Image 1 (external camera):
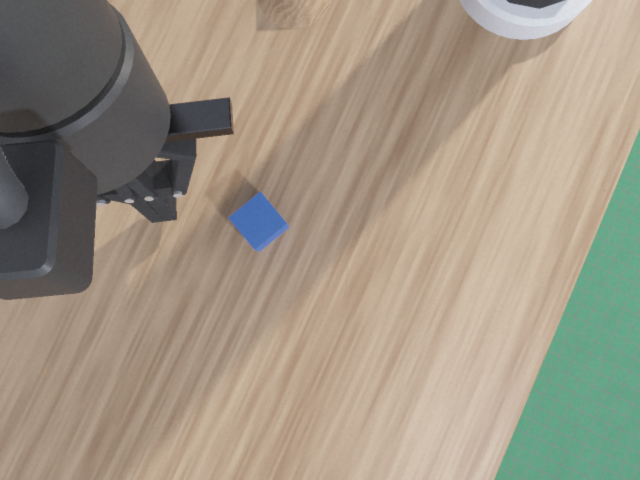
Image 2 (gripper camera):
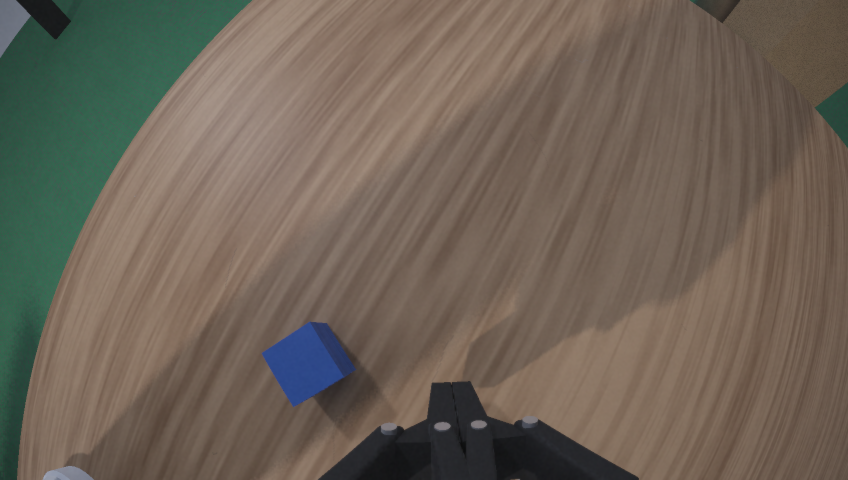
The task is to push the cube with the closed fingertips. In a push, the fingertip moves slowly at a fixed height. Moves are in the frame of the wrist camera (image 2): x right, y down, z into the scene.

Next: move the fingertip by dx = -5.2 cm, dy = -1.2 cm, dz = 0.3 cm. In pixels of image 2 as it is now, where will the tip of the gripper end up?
(321, 367)

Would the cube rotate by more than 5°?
No.

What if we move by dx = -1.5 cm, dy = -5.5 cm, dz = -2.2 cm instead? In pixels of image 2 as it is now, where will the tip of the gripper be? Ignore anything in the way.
(410, 265)
